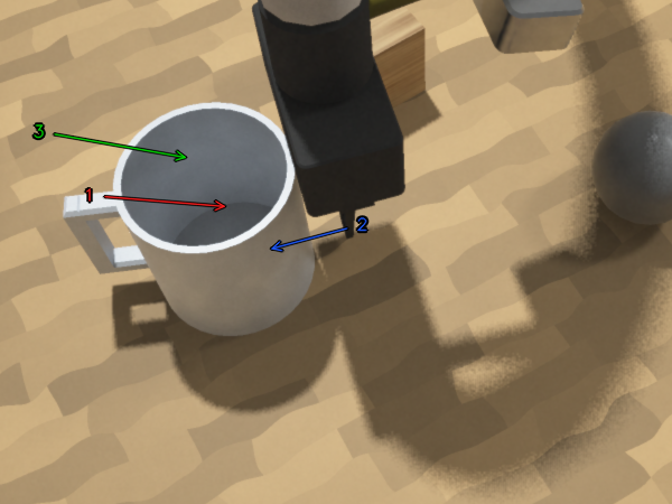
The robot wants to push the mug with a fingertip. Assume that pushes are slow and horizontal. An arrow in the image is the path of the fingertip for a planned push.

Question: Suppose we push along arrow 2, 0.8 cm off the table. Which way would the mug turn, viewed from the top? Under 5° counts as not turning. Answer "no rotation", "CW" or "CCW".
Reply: no rotation

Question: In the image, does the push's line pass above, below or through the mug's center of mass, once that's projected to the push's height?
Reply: Through it

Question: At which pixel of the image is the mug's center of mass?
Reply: [214, 232]

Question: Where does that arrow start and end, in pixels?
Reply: From [347, 228] to [272, 248]
